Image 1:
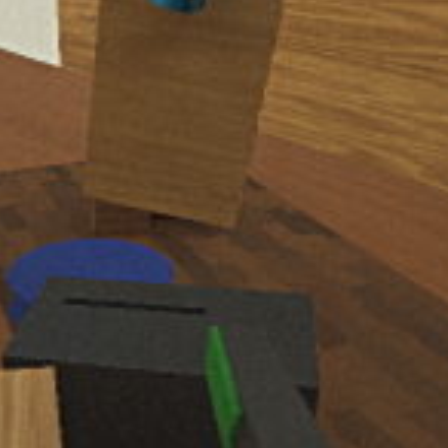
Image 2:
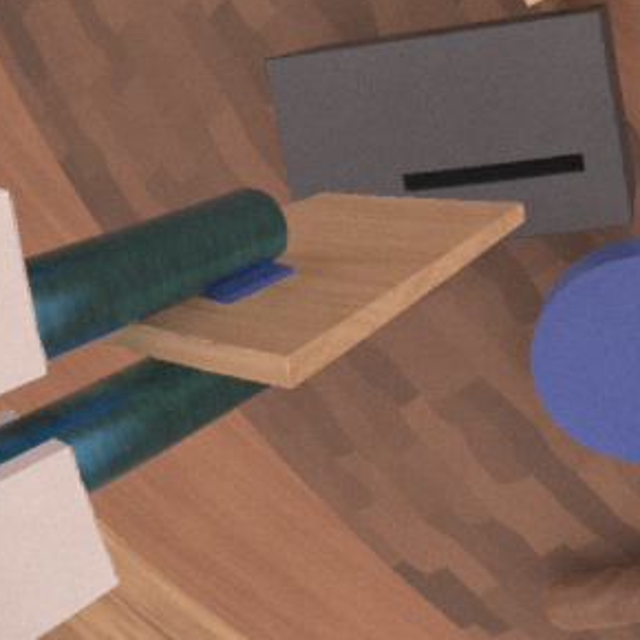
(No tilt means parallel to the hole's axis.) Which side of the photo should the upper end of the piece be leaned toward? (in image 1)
The left.
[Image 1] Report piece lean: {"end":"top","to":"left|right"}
{"end":"top","to":"right"}
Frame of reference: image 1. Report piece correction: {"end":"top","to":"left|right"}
{"end":"top","to":"left"}
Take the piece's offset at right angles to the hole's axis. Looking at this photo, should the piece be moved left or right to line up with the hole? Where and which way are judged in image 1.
It should be moved left.
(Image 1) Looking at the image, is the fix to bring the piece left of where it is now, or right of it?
The fix is to bring it left.
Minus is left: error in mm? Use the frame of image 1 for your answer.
8.7 mm
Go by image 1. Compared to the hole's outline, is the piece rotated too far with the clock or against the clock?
with
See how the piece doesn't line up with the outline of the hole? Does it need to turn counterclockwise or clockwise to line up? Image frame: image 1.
counterclockwise
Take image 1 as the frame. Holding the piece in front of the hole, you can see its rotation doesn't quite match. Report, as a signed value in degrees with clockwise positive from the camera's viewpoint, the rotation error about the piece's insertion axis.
+6.6 degrees
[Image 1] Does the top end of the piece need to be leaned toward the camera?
No
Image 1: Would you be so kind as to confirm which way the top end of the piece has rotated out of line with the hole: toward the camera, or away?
Toward
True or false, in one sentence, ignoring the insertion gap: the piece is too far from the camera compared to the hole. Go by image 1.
False, it is not too far from the camera.
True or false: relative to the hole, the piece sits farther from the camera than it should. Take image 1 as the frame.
False
